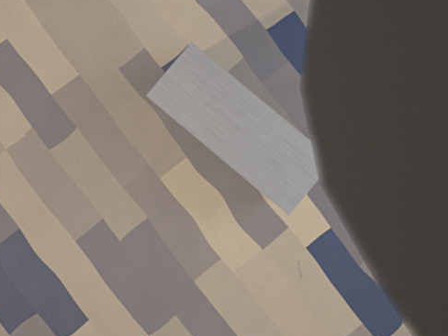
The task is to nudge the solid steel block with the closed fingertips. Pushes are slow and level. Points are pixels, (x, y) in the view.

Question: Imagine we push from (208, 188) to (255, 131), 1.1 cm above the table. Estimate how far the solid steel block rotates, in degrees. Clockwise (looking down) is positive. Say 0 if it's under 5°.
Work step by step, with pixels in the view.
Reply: In the view, it goes mostly up.
The center of mass is at (241, 125).
The push's line passes right of the center of mass.
Pushing up, right of the center of mass, turns it counterclockwise.
Answer: -21
